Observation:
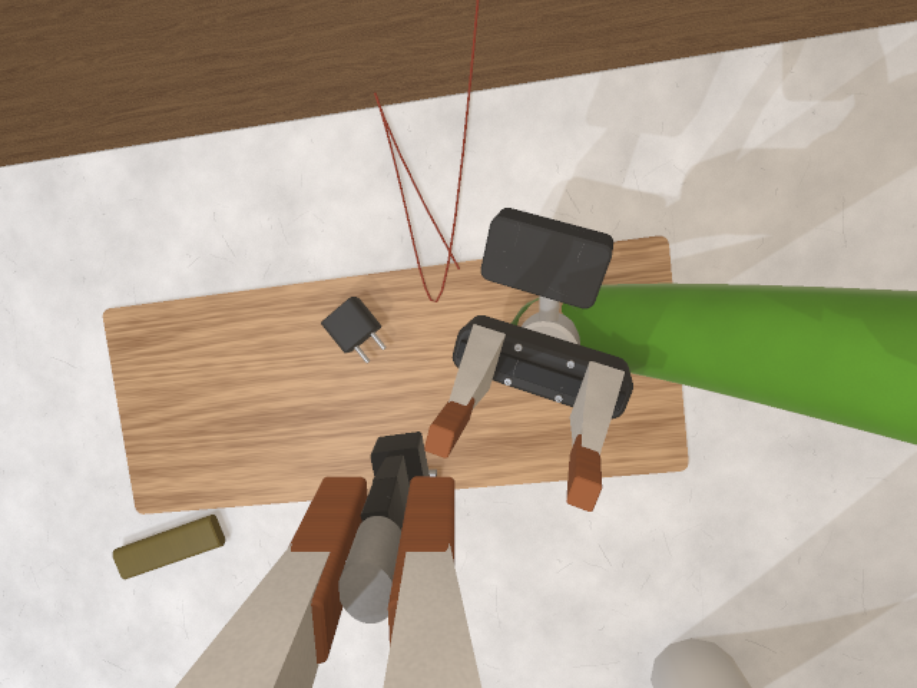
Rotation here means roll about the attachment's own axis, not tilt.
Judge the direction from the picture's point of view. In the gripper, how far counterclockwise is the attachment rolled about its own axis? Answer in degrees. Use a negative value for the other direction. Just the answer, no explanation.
9
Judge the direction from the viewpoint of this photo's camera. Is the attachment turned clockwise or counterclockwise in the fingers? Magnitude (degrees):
9° counterclockwise
